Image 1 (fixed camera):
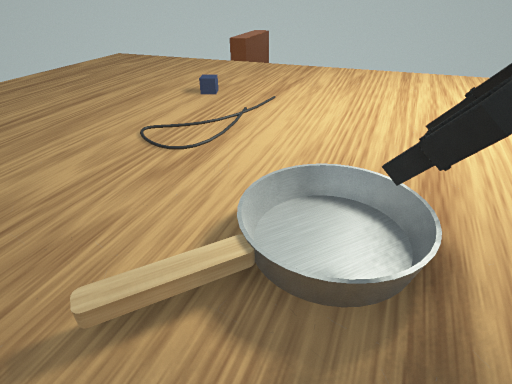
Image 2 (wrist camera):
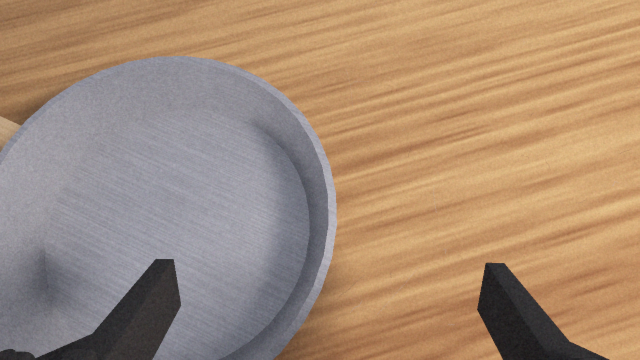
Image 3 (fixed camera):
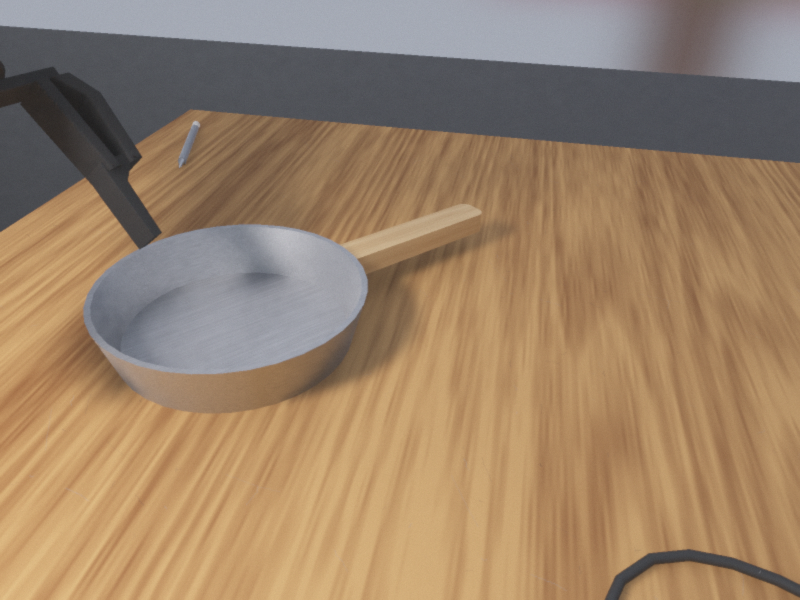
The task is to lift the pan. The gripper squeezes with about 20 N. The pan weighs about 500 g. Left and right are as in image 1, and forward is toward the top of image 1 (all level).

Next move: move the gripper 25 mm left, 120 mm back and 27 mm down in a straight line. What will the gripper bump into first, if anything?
Nothing
